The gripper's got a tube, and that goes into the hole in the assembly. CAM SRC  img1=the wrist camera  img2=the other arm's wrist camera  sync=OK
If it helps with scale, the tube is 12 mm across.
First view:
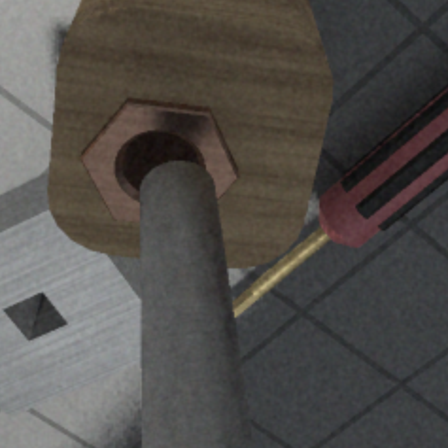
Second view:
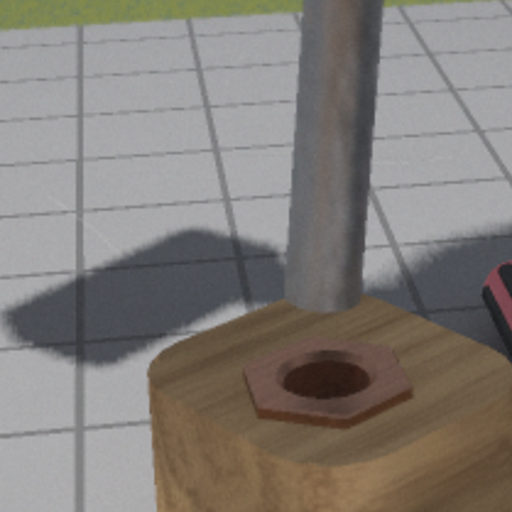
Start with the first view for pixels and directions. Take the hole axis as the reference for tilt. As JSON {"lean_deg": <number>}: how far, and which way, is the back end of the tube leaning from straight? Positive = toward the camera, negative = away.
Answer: {"lean_deg": -2.0}
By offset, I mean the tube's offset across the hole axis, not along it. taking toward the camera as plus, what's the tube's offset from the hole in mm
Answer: +3.8 mm
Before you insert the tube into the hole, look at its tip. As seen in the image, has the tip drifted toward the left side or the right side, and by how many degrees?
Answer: The left side, 5.6 degrees
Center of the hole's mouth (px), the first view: [160, 169]
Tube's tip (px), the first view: [177, 191]
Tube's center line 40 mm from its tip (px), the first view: [196, 433]
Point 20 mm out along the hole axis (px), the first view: [151, 250]
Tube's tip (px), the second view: [322, 296]
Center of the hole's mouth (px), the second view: [326, 374]
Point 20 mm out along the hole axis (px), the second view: [323, 255]
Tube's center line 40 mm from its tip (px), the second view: [340, 48]
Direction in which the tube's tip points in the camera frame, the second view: [-0.08, 0.96, 0.28]
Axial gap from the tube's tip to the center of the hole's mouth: 0.0108 m
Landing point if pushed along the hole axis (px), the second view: [324, 359]
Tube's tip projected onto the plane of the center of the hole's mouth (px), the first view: [180, 152]
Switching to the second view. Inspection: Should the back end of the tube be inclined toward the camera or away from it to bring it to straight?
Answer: The back end should be inclined 2.4° toward the camera.
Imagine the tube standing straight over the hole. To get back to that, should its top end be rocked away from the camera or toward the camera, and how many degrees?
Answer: Toward the camera, 2.4 degrees.
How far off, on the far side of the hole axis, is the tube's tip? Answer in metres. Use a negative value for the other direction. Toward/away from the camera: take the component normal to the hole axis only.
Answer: 0.0050
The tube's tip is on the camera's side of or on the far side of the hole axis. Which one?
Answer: Far side
